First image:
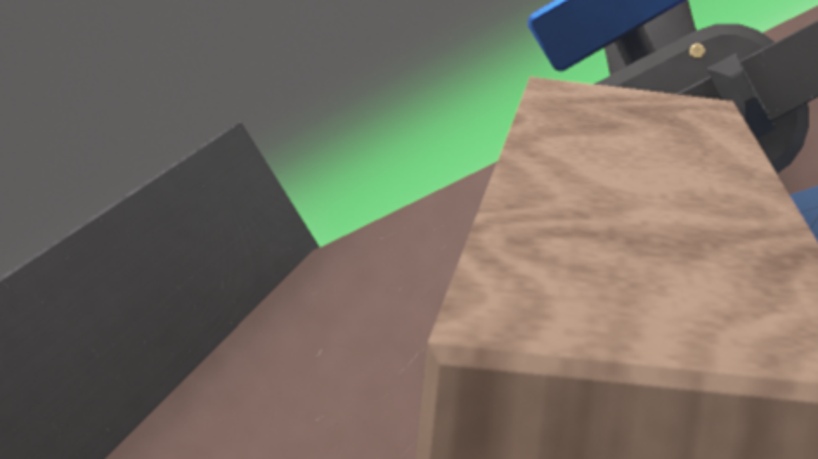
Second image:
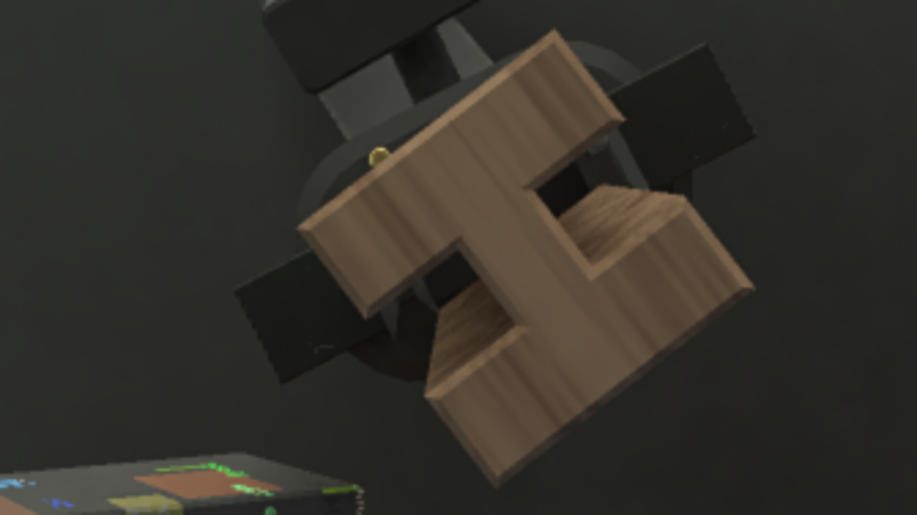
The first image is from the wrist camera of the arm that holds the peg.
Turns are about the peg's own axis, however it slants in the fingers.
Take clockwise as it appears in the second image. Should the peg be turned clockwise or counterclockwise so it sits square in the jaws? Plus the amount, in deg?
clockwise, 10.1 degrees
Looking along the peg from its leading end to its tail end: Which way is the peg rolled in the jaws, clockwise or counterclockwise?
counterclockwise
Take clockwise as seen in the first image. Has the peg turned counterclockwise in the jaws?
no
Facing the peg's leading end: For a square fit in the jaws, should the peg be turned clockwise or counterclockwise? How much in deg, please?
clockwise, 10.1 degrees
